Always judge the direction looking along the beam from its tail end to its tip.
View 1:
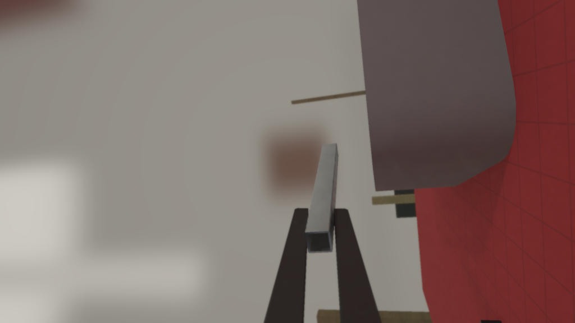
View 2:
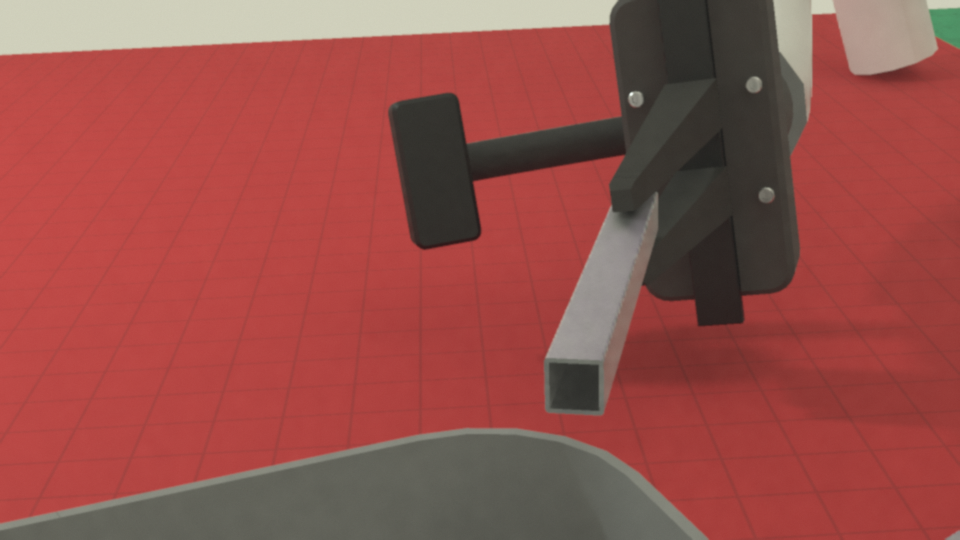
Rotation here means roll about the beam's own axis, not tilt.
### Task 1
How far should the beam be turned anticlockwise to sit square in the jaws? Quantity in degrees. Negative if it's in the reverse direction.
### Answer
-8
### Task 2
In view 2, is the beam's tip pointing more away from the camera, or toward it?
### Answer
Toward
